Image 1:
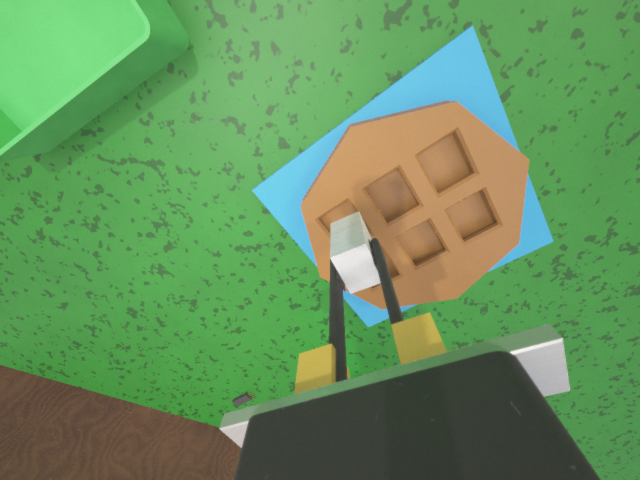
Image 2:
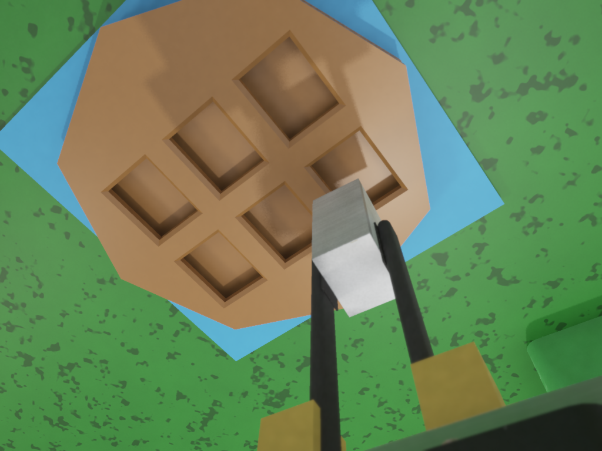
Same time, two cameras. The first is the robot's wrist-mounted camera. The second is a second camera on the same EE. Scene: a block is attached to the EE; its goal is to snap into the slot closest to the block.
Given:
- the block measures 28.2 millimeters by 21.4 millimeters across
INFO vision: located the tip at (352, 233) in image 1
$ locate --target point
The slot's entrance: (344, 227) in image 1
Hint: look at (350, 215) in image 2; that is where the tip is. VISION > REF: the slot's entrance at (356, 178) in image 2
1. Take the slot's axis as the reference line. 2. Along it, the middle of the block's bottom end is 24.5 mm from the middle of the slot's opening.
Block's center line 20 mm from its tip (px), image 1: (354, 247)
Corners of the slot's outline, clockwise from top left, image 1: (318, 219), (347, 200), (371, 234), (342, 251)
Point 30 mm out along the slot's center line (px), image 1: (346, 245)
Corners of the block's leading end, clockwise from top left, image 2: (312, 200), (358, 178), (387, 230), (342, 250)
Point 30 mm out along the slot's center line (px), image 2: (361, 206)
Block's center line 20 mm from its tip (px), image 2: (353, 239)
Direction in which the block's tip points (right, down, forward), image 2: [0.04, -0.48, 0.88]
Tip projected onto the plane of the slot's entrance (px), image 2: (347, 192)
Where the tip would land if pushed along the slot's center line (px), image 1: (350, 219)
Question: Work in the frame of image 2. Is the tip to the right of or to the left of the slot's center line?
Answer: Left
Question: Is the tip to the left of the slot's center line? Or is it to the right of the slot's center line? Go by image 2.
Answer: Left
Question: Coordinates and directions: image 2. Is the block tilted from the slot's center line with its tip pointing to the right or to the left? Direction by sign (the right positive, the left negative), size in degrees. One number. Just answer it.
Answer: -0.3
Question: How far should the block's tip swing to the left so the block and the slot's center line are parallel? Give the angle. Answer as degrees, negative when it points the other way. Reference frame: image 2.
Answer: -0.3
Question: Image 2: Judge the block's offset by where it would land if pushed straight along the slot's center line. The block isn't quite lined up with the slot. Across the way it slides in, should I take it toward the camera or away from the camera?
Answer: toward
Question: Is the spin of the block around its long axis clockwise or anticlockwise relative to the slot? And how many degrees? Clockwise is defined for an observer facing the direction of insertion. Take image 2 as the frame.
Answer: 8.8 deg clockwise
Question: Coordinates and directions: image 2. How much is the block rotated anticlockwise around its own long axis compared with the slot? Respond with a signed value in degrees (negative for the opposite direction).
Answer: -8.8
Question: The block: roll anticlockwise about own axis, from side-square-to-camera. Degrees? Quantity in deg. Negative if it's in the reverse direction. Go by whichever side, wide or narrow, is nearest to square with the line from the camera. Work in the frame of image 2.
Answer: 19.5
